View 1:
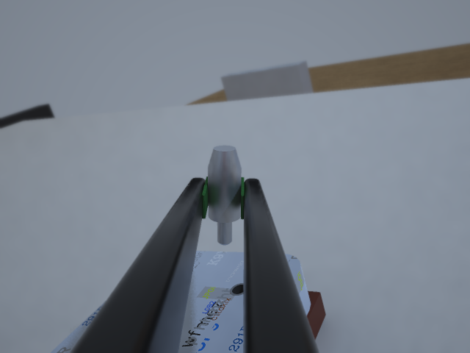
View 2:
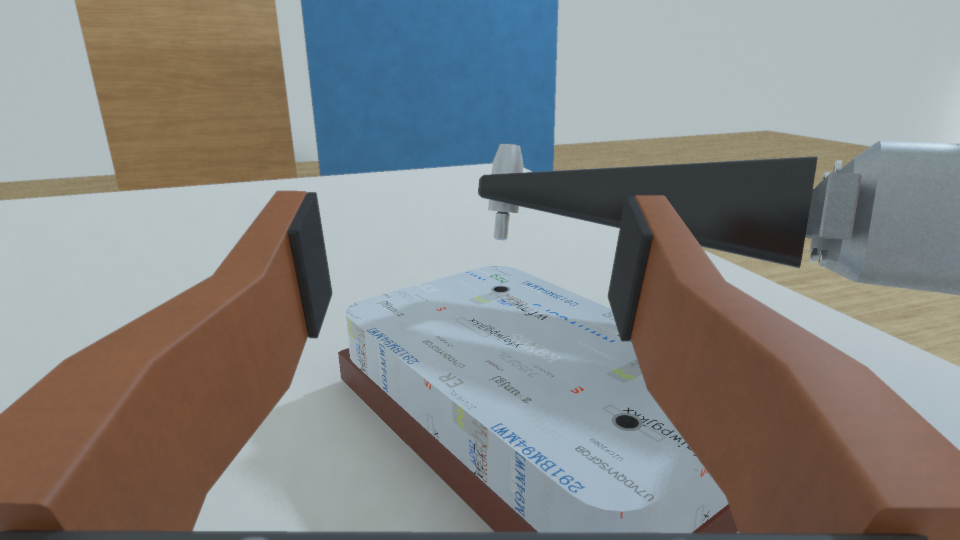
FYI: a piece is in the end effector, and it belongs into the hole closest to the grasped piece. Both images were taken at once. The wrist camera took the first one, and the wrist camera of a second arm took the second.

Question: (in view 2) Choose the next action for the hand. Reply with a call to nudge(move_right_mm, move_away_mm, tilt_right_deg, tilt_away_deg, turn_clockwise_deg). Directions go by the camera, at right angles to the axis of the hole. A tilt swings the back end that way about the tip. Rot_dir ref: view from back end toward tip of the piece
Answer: nudge(0.2, -0.1, -6, -15, 0)
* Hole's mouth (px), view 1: (239, 289)
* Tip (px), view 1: (224, 242)
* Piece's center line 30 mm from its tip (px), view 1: (224, 166)
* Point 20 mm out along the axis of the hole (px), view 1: (225, 245)
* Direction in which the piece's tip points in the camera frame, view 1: [-0.01, 0.95, 0.31]
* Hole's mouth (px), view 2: (500, 289)
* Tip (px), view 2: (500, 239)
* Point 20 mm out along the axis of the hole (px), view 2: (500, 242)
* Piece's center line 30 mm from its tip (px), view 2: (508, 162)
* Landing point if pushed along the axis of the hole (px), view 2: (500, 289)
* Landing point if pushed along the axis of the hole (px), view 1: (239, 289)
